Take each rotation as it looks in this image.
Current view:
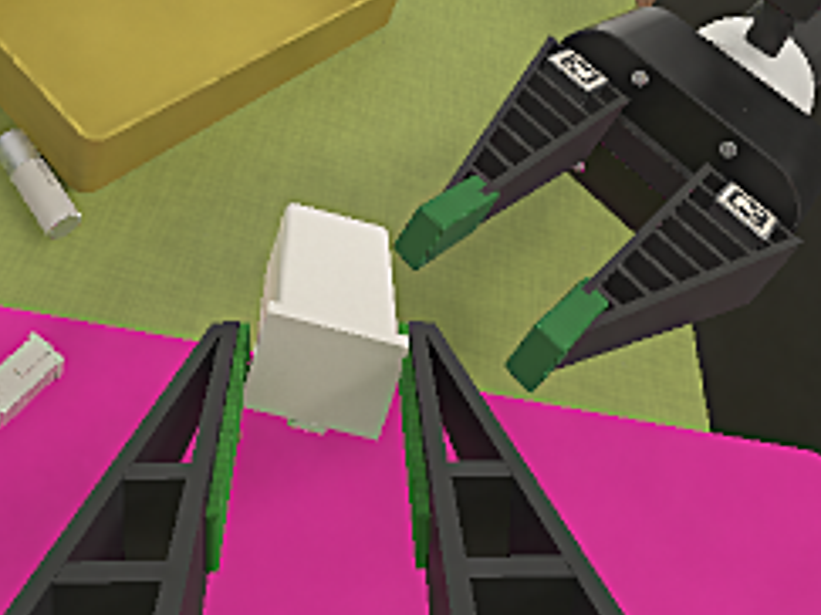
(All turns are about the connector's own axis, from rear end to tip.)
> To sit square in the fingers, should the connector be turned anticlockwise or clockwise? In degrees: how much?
15.6 degrees anticlockwise
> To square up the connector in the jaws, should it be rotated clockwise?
no
